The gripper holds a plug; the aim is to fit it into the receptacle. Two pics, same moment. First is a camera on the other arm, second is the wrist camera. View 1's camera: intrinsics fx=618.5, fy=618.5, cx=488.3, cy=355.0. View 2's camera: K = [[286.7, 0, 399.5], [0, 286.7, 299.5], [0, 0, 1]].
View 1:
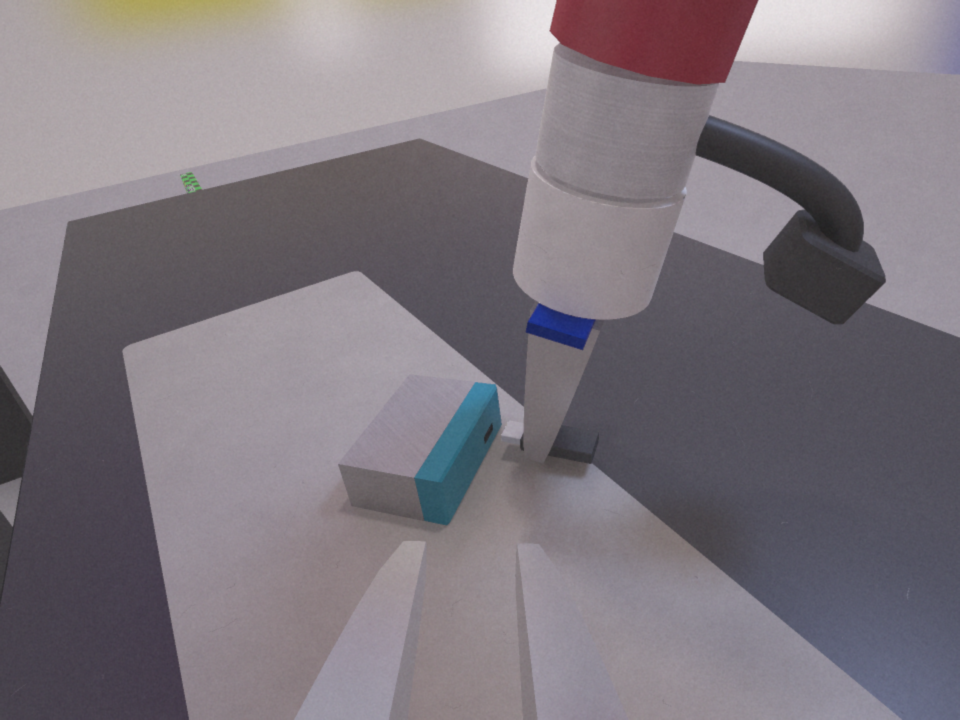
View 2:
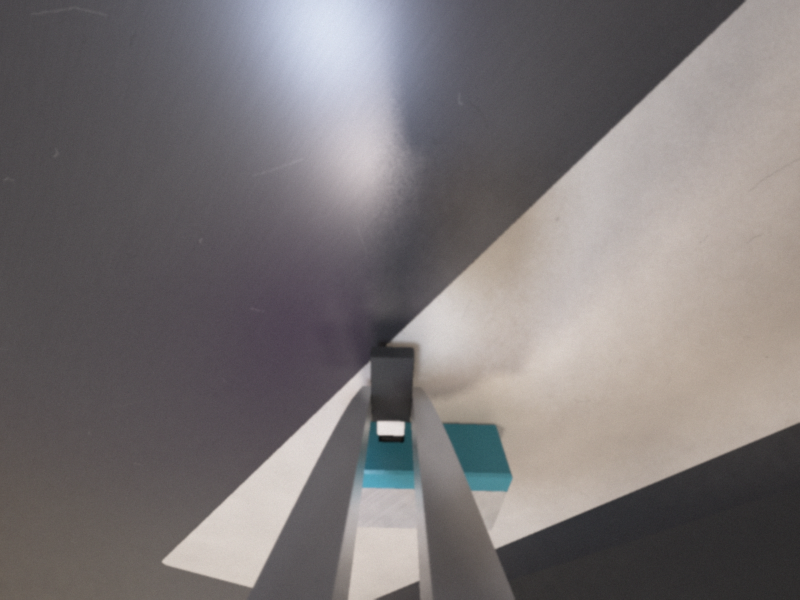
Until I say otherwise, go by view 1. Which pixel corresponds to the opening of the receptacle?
[488, 433]

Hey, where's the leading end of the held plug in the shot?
[505, 430]

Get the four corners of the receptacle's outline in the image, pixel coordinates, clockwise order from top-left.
[492, 421], [493, 429], [484, 445], [483, 437]

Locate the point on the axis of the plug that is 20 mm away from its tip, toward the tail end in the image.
[540, 437]

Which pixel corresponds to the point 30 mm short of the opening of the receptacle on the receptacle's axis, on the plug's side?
[541, 441]

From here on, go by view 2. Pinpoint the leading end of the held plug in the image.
[390, 431]

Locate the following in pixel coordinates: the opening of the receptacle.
[391, 437]

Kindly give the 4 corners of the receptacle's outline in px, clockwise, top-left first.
[379, 432], [404, 433], [404, 442], [378, 442]

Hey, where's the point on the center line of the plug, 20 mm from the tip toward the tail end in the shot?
[391, 402]

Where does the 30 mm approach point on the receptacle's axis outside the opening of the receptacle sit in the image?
[392, 398]

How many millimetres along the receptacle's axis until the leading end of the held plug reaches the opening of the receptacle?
9.9 mm

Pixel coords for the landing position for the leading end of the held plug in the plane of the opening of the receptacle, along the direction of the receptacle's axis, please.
[390, 443]

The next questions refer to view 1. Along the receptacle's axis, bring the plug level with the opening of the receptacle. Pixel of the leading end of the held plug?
[488, 428]

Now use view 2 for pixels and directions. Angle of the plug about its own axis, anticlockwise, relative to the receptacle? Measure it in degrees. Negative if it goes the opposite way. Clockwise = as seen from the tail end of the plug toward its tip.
0

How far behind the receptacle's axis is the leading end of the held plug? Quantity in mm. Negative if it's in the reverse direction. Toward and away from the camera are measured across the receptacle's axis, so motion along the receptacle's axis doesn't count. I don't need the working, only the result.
-3.2

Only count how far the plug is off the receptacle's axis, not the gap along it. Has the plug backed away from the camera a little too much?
No

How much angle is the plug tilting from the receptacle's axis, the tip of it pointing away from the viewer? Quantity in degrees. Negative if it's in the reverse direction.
-3

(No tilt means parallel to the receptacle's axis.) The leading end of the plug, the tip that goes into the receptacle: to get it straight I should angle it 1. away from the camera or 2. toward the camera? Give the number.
1

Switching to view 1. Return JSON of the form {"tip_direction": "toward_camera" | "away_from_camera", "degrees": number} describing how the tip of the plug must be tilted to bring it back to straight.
{"tip_direction": "away_from_camera", "degrees": 2}

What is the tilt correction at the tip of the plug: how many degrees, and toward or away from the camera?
2° away from the camera
